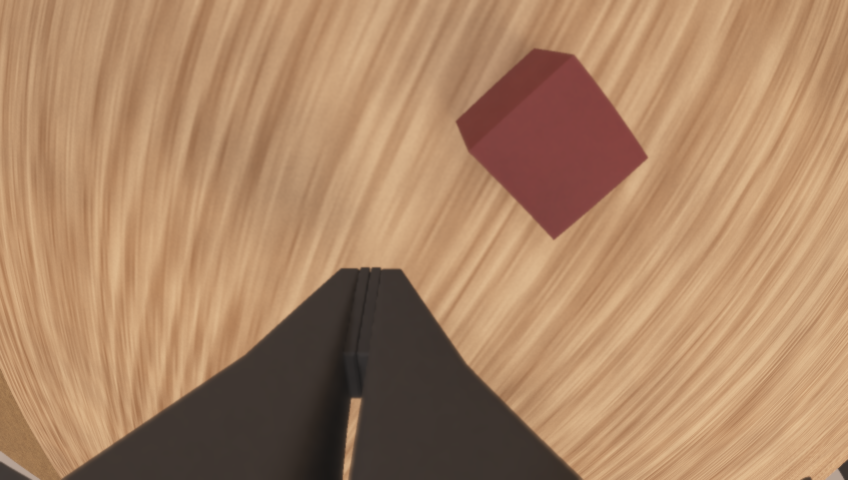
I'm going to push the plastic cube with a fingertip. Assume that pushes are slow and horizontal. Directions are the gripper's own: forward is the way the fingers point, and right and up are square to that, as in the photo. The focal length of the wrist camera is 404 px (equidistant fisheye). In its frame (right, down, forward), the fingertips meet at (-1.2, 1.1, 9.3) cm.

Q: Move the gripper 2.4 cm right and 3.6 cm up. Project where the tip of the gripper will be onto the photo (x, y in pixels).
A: (486, 139)

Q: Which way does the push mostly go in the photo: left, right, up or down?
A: up

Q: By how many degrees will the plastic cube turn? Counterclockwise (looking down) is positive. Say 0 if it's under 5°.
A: -31
